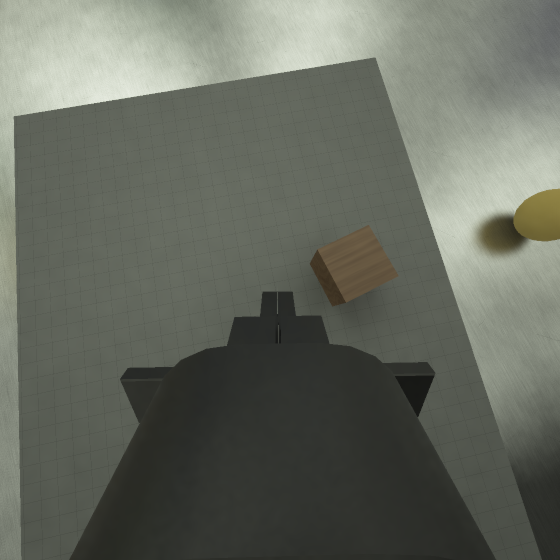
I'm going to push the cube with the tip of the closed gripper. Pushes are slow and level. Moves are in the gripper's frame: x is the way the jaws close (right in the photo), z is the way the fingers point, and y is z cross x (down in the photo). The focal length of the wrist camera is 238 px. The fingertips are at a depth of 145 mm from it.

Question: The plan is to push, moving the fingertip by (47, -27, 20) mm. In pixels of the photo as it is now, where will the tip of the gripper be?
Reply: (351, 248)

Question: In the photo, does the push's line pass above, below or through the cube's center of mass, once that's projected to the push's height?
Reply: Above it

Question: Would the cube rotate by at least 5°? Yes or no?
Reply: Yes
